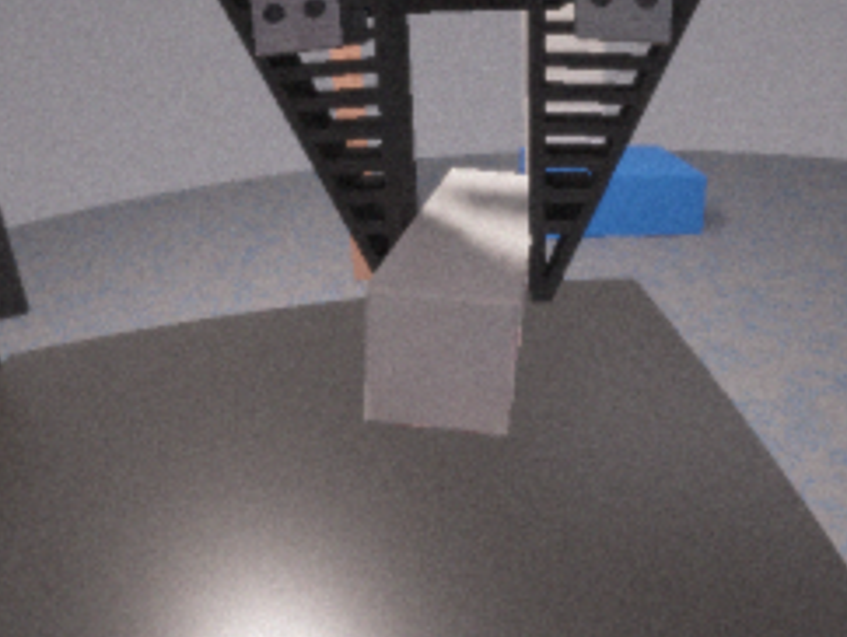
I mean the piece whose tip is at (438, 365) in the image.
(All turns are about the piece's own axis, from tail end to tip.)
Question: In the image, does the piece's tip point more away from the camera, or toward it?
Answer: Toward
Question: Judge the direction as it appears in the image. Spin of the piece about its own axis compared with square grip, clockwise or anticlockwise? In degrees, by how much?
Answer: Clockwise, 6 degrees
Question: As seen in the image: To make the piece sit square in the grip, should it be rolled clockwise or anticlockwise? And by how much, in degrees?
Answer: Anticlockwise, 6 degrees
